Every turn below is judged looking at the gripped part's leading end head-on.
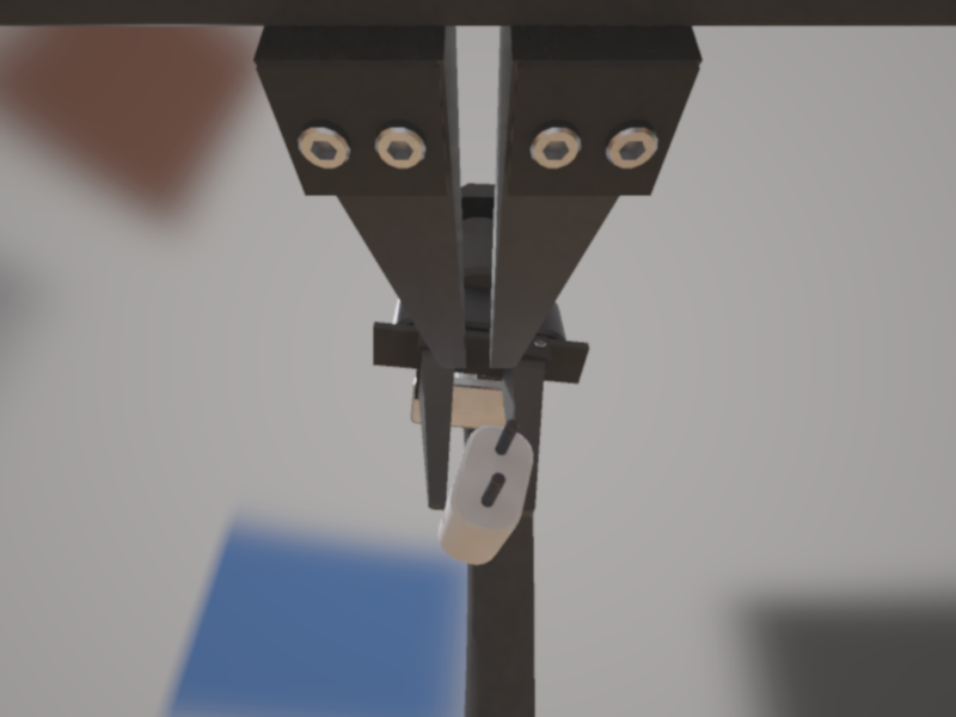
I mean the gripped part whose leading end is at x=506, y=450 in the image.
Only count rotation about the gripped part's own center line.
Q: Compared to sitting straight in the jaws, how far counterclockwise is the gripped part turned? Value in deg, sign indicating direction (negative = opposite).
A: -13

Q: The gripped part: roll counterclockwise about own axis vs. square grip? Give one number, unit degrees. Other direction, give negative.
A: -13
